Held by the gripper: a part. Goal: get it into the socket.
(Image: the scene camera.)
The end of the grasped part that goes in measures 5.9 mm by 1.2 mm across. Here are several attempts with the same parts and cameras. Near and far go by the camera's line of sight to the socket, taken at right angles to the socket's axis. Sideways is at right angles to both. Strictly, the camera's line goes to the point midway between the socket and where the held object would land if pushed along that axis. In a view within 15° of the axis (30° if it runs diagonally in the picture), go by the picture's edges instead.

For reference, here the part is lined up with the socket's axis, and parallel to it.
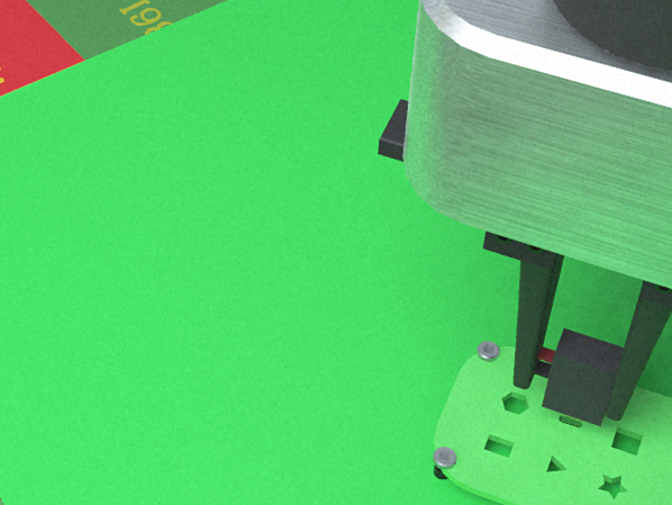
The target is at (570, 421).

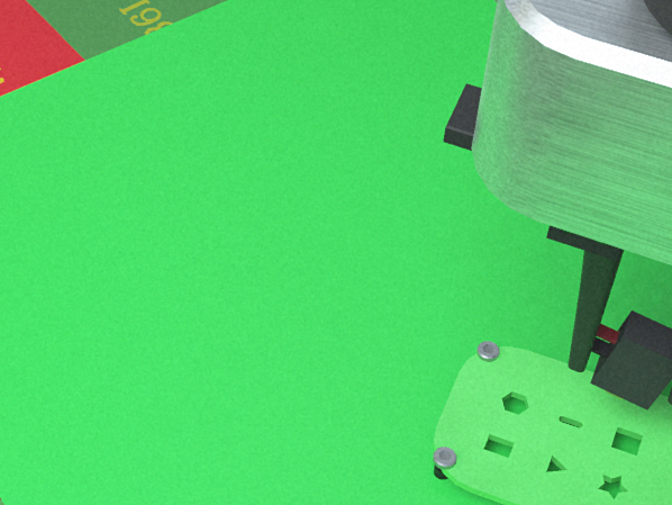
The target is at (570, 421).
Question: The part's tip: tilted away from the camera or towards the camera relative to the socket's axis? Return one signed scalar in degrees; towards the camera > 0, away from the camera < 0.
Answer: -2
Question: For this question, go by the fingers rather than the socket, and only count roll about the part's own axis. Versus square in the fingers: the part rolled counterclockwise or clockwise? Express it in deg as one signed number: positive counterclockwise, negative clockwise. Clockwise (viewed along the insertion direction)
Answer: 0
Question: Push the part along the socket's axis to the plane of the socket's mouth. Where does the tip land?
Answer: (607, 420)

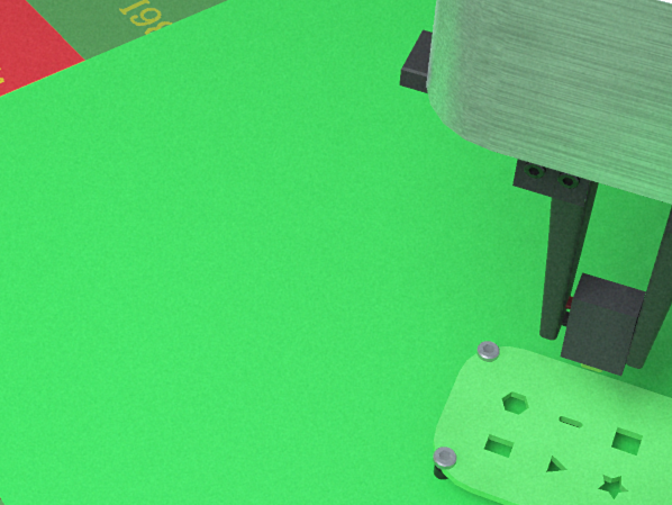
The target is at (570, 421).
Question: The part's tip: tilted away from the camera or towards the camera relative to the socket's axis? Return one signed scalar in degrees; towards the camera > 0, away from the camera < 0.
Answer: 2
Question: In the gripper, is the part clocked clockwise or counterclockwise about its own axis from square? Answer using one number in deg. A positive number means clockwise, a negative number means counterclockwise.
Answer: 0
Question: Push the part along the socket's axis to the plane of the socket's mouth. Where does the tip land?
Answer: (578, 416)

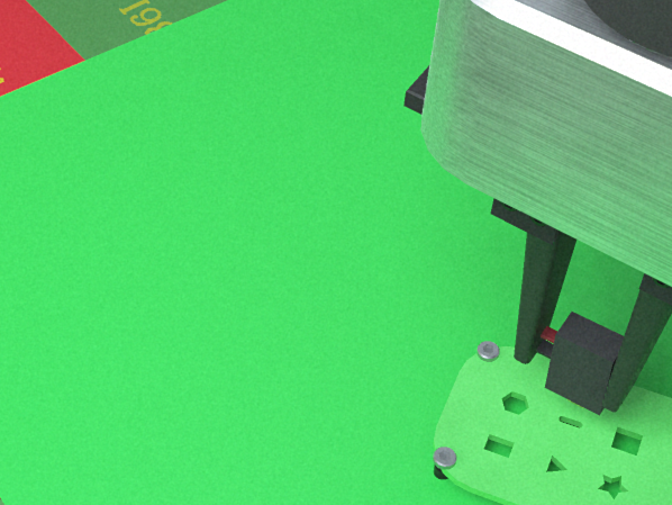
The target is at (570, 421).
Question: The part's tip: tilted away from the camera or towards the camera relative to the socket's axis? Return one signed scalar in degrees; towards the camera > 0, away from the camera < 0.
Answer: 0
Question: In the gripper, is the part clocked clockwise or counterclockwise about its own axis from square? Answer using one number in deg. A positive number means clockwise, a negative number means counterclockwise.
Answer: 0
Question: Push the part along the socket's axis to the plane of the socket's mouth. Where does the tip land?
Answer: (573, 412)

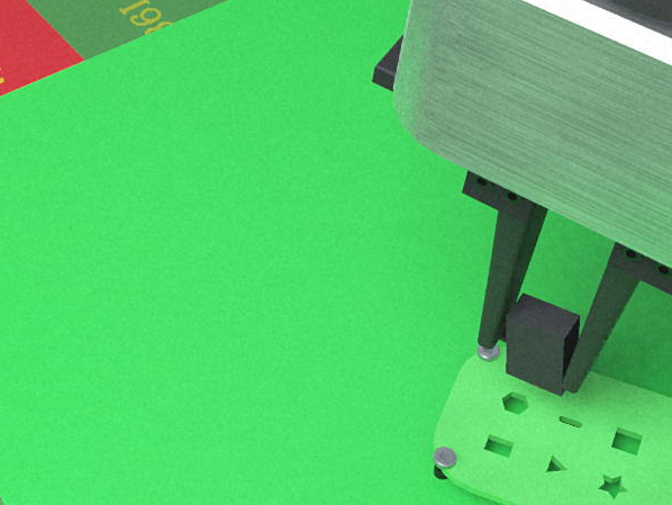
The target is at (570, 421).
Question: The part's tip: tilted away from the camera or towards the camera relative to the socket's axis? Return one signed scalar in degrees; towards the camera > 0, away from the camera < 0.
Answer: 1
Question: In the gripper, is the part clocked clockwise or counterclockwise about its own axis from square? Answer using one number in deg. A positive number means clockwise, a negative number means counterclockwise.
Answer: 2
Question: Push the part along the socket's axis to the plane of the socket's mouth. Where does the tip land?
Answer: (535, 408)

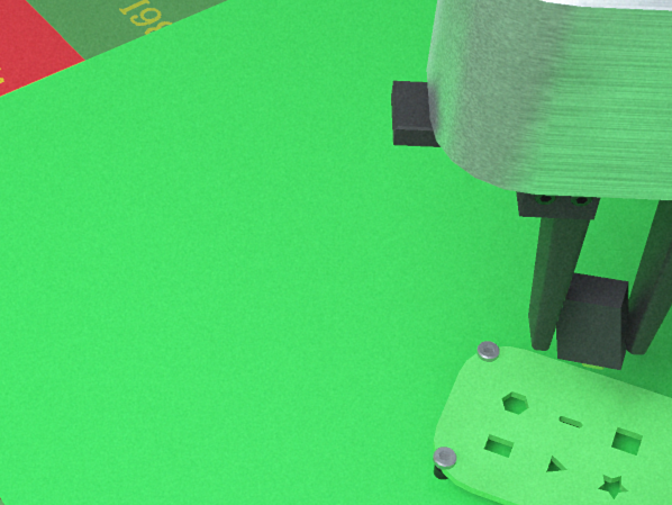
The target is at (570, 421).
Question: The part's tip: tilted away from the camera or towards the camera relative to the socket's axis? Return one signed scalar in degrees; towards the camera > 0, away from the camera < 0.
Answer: 1
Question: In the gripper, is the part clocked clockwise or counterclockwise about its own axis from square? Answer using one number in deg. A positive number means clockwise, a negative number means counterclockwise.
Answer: 20
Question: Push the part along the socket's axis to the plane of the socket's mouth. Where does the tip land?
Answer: (577, 424)

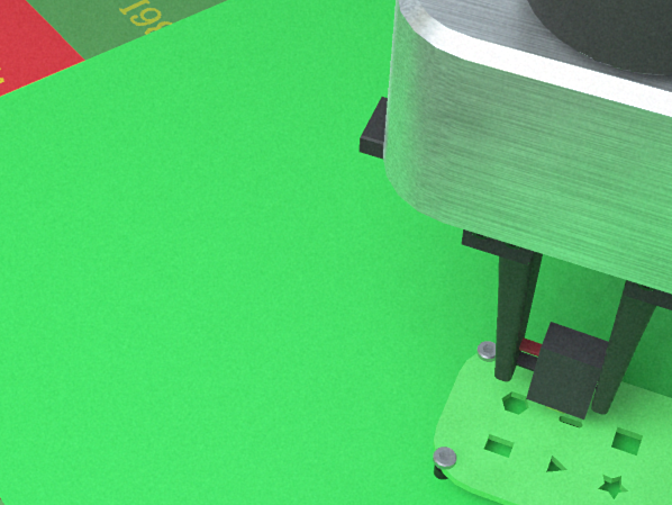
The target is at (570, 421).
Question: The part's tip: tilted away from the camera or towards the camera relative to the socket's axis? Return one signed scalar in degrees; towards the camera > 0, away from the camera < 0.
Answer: 0
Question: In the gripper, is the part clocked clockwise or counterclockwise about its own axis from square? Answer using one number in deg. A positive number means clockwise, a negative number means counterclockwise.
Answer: 0
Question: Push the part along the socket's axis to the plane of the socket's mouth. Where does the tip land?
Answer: (554, 413)

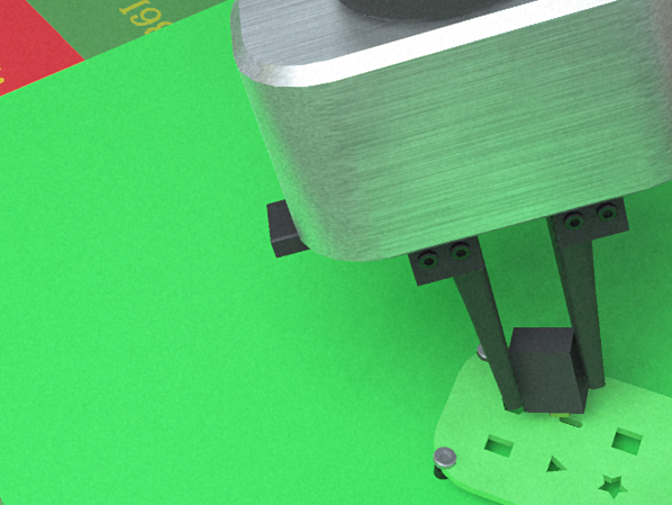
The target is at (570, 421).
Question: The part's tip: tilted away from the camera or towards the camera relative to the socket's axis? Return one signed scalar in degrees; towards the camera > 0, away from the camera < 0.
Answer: 3
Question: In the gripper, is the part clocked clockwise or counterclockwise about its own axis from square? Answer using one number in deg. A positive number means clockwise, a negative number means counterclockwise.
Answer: 21
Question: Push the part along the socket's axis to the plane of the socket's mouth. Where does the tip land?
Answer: (559, 417)
